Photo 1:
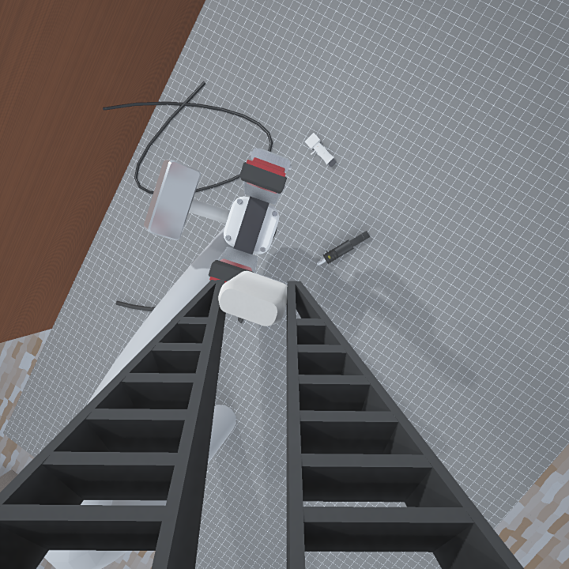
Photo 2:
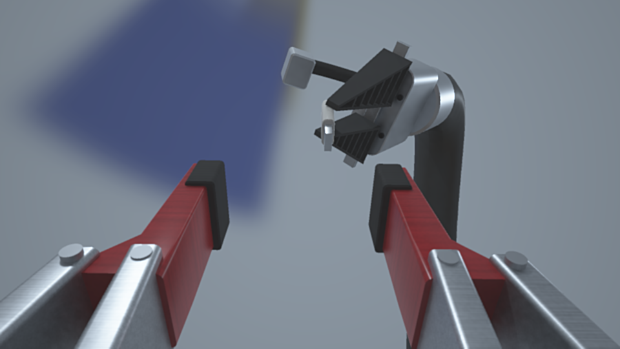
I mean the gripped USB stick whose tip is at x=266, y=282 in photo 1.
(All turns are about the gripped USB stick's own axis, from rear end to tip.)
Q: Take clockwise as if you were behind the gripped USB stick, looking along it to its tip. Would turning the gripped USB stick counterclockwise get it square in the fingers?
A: Yes

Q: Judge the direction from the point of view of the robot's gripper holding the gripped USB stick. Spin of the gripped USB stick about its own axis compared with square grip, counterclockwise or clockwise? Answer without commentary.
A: Clockwise

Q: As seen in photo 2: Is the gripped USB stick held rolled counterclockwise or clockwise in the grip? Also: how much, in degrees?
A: Counterclockwise, 18°

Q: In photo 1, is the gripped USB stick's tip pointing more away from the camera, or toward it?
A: Away

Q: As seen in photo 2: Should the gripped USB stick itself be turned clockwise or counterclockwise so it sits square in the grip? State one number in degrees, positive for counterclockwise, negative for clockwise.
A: -18
